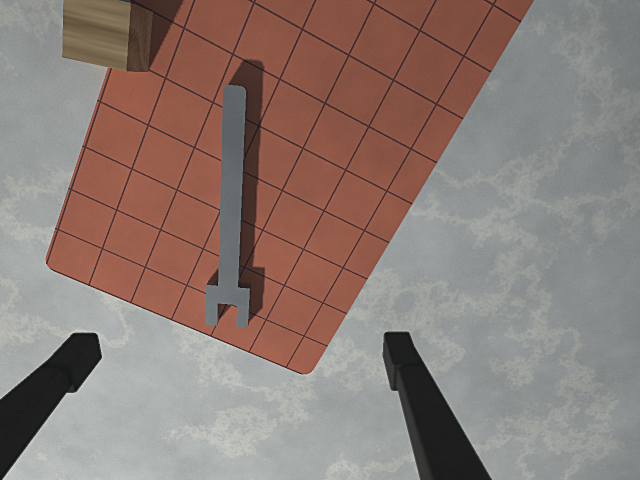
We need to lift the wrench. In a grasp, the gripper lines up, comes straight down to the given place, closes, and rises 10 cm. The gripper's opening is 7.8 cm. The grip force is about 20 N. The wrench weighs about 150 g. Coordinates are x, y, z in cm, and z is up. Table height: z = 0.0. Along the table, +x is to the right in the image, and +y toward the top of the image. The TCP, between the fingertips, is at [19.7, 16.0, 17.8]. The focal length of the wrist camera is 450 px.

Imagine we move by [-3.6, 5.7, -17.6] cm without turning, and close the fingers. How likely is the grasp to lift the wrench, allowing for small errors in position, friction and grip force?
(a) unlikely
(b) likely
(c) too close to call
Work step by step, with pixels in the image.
Open fingertips: [155, 98] and [285, 99]
Their height above the table: 0.2 cm
Way in: clear.
The fingers overlap it by 0.5 cm from their tips.
Width at the pads: 1.2 cm
Once gripped, the pads press on it head-on.
Weight: about 150 g
Center of mass: [231, 226], 8.0 cm horizontally from the middle of where it's gripped
The pads can hold that.
Answer: b
